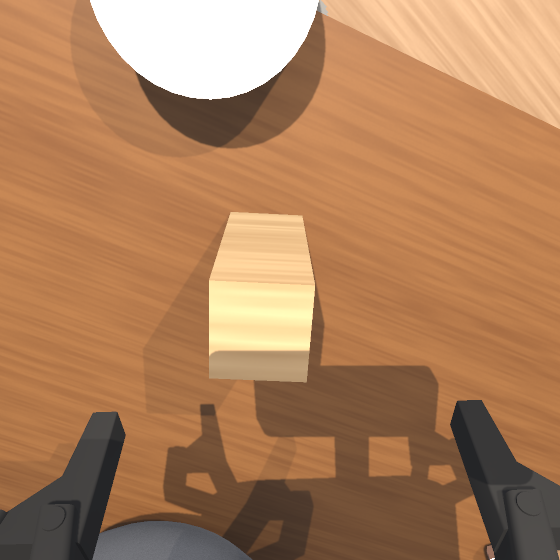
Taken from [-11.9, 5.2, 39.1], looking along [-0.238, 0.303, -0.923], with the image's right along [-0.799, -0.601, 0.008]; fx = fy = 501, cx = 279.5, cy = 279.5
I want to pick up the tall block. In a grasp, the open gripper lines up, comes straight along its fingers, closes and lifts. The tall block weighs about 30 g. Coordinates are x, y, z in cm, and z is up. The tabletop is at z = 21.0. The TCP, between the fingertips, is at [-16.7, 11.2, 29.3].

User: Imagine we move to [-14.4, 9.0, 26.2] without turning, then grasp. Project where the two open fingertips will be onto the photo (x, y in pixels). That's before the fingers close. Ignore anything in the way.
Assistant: [121, 255] and [413, 245]

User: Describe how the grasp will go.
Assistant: It's held firmly, and lifts cleanly.
